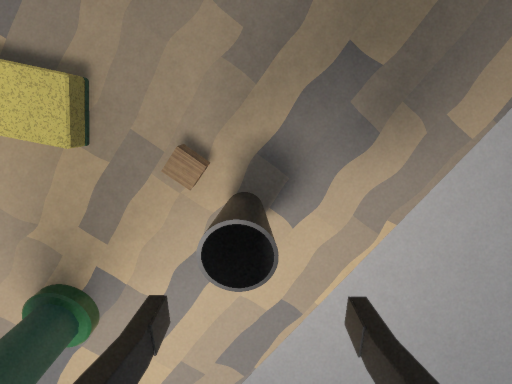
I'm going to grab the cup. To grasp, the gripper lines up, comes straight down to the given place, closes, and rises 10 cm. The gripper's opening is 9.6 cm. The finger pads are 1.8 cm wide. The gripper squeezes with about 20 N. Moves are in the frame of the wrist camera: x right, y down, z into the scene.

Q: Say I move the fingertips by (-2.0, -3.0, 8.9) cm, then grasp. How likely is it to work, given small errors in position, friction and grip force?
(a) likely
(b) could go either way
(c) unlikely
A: a

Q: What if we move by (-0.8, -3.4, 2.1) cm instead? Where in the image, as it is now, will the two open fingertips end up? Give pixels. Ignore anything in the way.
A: (168, 239) and (321, 240)

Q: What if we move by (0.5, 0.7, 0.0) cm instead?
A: (177, 322) and (354, 324)

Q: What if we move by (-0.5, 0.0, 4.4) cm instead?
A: (183, 279) and (316, 280)

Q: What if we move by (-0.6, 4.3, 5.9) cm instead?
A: (188, 326) and (309, 327)
